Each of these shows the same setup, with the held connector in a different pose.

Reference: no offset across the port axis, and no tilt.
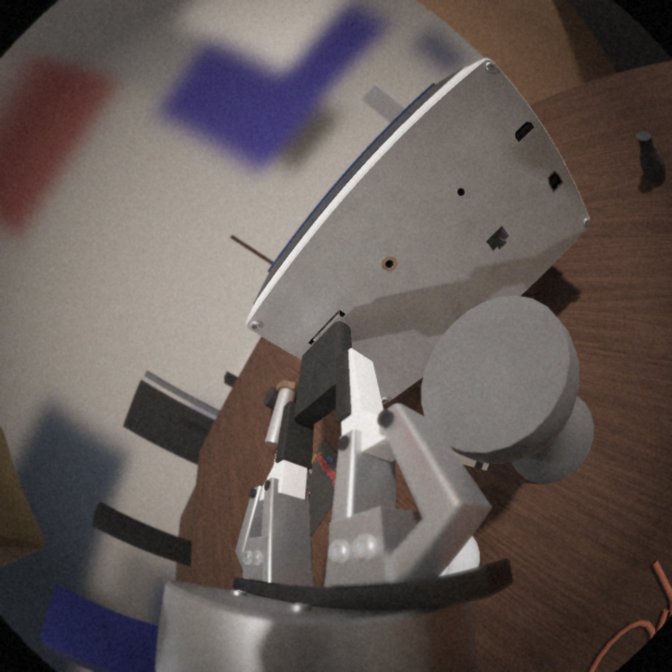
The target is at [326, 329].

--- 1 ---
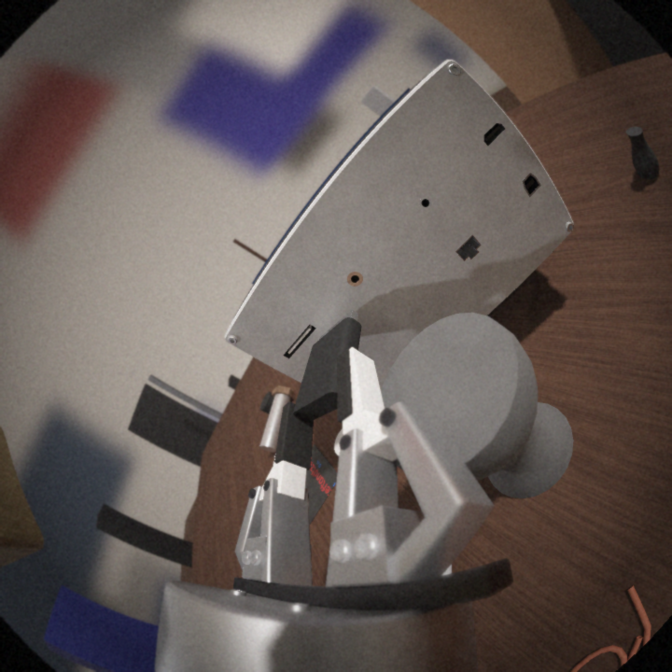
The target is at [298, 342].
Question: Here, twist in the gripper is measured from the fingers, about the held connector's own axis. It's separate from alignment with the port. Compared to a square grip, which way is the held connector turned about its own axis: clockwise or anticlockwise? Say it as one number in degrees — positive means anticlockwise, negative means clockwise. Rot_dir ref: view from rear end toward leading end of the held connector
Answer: +0.6
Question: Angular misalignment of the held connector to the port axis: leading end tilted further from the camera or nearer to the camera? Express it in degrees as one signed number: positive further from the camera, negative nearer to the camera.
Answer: -10.2
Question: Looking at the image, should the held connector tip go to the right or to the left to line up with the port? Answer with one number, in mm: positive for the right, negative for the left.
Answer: -21
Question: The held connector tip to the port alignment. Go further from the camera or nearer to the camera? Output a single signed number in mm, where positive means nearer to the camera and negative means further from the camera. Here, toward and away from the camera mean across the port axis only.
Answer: -18
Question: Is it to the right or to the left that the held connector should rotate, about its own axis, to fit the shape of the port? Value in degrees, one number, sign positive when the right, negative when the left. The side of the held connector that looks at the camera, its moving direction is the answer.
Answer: -0.4

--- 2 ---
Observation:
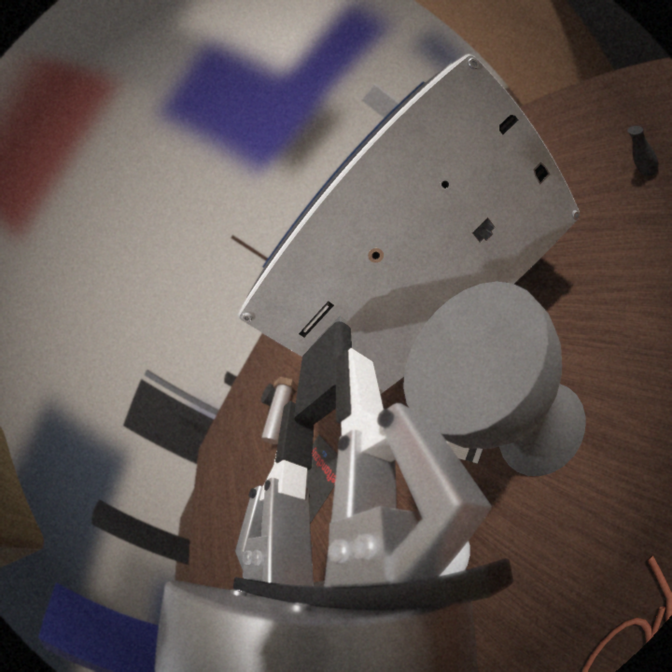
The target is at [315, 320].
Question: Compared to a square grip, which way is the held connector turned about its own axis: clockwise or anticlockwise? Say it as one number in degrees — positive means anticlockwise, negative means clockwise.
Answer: 0.0
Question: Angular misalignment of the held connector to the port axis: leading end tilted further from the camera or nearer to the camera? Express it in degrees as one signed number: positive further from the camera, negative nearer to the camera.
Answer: 0.0
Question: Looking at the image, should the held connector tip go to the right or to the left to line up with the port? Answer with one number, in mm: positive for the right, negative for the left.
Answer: -6
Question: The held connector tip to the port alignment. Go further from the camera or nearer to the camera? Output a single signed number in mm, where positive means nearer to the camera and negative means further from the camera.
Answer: +2
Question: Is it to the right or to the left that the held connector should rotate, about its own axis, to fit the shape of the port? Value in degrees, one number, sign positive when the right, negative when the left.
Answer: 0.0

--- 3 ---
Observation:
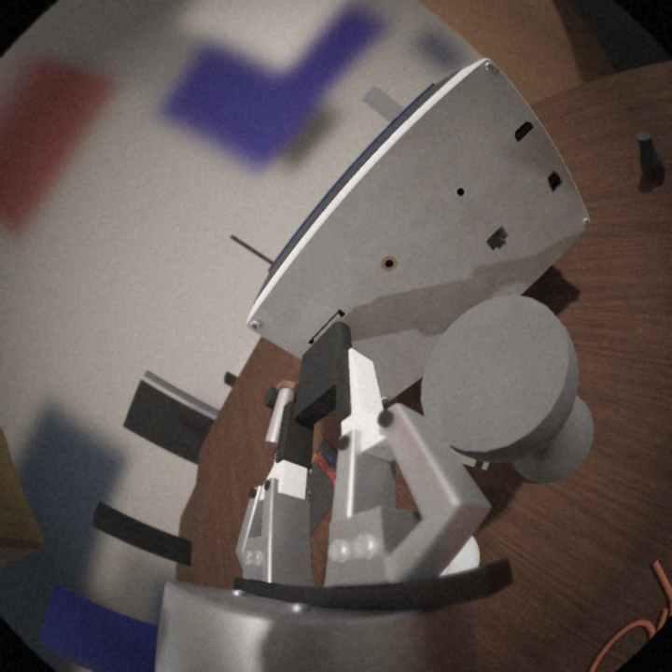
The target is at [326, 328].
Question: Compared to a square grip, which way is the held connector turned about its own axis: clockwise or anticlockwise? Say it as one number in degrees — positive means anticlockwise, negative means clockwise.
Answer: 0.0
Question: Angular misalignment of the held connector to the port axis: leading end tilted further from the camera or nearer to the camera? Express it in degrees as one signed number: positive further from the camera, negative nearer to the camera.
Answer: 0.0
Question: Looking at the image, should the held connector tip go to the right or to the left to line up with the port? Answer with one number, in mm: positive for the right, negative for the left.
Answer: 0
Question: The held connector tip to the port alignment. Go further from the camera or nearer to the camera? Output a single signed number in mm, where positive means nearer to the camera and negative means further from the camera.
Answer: 0
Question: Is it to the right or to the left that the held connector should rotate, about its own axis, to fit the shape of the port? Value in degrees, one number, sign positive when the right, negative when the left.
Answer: 0.0
